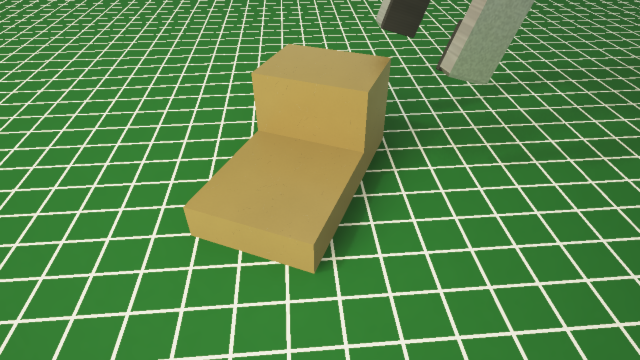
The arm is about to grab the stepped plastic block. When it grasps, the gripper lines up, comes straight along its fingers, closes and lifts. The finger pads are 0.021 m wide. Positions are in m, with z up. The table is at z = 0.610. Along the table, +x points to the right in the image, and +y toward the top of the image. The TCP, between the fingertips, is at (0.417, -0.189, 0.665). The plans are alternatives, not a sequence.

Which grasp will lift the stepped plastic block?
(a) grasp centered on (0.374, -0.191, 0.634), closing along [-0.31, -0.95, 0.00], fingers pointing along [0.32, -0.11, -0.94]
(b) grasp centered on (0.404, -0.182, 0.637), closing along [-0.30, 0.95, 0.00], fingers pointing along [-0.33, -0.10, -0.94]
(a)

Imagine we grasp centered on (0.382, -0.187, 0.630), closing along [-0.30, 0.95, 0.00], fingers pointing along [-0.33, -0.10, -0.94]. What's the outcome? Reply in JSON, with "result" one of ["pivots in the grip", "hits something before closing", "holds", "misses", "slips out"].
{"result": "hits something before closing"}

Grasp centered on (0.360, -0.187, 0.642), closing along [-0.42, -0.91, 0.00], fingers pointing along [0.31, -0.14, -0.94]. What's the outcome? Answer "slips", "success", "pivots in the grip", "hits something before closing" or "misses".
success

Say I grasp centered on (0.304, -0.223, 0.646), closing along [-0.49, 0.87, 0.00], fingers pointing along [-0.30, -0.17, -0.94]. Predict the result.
The fingers miss it, and close on air.

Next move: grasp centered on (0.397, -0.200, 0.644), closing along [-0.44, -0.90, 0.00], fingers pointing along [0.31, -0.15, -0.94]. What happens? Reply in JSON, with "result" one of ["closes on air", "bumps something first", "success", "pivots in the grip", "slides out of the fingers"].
{"result": "success"}

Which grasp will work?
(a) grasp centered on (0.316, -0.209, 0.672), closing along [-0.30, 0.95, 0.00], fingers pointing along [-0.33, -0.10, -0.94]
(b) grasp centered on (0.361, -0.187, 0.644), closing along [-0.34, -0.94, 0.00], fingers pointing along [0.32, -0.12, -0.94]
(b)
